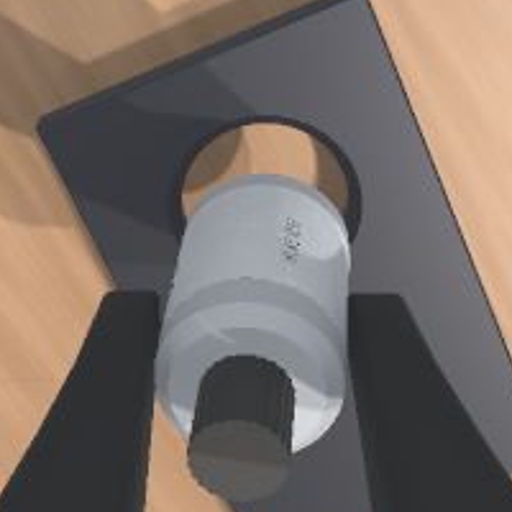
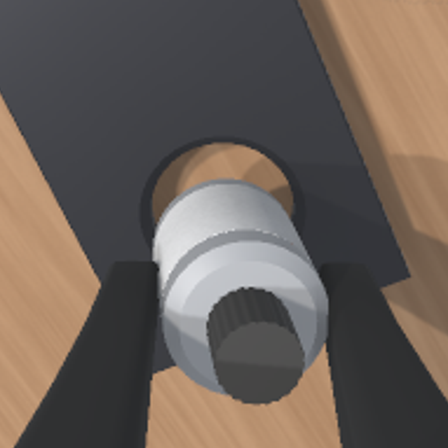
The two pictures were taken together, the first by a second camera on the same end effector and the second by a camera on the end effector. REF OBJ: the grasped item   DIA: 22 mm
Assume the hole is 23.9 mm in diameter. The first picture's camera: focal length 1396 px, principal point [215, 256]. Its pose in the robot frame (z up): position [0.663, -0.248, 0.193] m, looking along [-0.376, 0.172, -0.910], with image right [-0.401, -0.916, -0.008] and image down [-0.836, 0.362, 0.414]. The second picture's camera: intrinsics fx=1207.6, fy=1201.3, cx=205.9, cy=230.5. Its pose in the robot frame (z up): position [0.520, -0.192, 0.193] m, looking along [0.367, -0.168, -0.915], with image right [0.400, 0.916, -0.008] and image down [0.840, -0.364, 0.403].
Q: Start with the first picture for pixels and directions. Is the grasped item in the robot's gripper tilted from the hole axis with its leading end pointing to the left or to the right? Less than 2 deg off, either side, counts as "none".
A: right

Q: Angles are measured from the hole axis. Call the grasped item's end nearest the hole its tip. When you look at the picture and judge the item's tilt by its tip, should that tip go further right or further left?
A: The tip should go further left.

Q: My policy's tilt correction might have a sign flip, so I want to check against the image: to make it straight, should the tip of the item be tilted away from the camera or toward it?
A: The tip should be tilted away from the camera.

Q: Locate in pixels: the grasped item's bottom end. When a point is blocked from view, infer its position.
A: [267, 239]

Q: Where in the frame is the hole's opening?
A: [265, 207]

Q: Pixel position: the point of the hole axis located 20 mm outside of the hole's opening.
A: [268, 267]

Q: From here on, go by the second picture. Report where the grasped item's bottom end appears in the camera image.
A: [222, 242]

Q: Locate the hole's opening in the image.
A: [222, 214]

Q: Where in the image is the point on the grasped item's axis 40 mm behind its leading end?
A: [252, 340]

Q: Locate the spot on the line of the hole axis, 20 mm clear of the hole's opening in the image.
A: [223, 266]

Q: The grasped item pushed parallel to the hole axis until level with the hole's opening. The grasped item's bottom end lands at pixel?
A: [222, 214]

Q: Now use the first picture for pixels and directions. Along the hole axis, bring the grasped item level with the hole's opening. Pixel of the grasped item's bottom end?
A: [265, 207]
